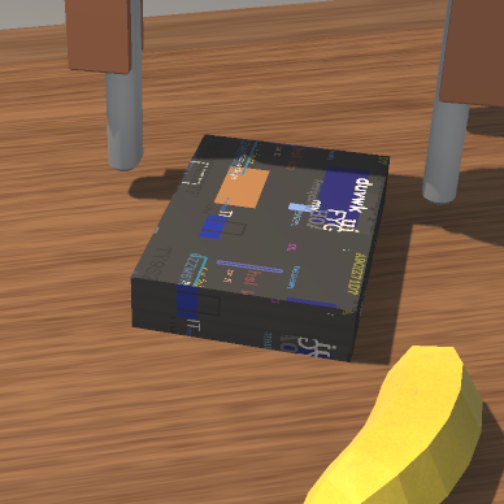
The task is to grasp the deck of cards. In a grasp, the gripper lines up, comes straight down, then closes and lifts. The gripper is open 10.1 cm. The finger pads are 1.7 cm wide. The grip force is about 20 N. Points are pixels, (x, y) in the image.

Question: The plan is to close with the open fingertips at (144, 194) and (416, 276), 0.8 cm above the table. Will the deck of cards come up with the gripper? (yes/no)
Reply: yes
